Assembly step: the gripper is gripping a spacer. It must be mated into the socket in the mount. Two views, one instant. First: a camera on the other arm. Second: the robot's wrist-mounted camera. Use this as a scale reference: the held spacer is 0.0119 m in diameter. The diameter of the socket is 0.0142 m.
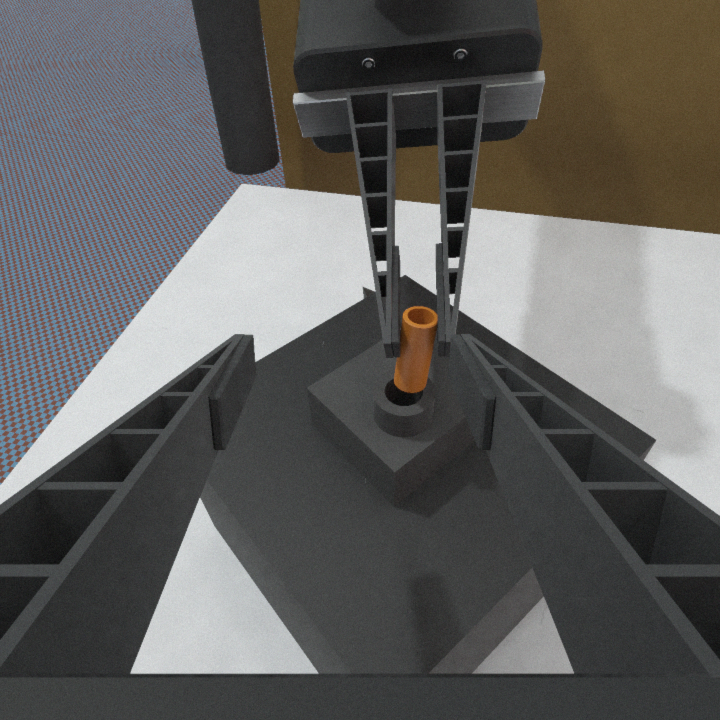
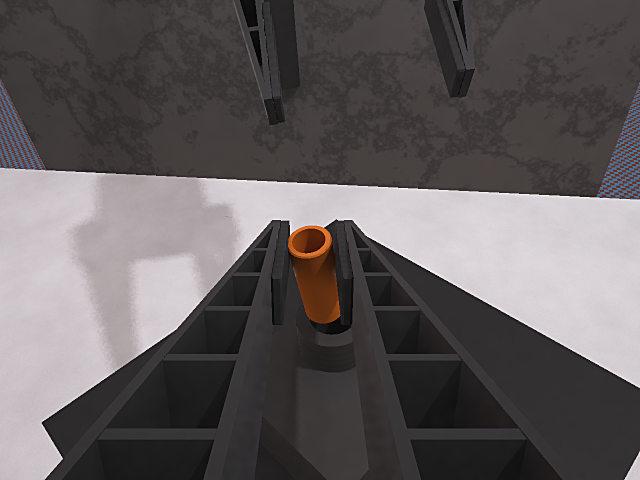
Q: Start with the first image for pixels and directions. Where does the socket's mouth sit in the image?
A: [403, 391]

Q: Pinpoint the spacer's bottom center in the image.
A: [410, 381]

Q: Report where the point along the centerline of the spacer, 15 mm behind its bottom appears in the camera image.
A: [415, 350]

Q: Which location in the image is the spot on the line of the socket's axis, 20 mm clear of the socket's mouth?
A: [405, 353]

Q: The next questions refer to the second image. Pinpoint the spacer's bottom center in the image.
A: [324, 307]

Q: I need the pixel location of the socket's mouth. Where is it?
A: [332, 316]

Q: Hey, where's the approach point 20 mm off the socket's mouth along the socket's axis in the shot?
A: [329, 270]

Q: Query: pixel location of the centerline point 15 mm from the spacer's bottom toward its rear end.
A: [317, 275]

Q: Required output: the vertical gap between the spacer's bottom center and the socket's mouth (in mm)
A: 5.1

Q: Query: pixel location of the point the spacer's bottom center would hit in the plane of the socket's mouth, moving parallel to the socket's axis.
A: [325, 318]

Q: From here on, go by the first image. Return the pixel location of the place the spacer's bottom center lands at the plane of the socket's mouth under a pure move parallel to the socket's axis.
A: [409, 390]

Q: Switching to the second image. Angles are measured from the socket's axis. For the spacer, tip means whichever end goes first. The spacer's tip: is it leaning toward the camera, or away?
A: away

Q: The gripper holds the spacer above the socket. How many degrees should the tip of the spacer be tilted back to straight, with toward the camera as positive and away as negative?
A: +5°
